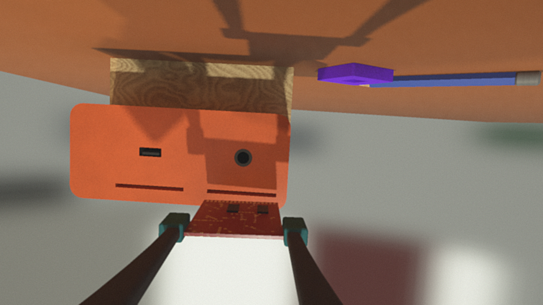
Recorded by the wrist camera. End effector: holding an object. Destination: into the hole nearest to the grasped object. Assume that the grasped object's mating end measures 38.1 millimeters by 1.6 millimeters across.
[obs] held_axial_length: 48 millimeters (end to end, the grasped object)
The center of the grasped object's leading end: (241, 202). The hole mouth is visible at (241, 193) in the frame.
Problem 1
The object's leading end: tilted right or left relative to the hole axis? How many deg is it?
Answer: Left, 4°
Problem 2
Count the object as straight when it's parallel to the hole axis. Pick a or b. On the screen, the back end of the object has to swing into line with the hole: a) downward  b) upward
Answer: b
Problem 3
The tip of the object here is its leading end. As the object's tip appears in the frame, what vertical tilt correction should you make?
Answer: Tip tilted down
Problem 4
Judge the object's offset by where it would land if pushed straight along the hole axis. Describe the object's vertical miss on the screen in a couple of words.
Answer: Too far down
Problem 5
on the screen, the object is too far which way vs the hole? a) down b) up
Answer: a
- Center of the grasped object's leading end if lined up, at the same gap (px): (238, 198)
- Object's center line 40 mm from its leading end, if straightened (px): (228, 225)
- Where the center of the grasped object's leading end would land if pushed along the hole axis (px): (244, 197)
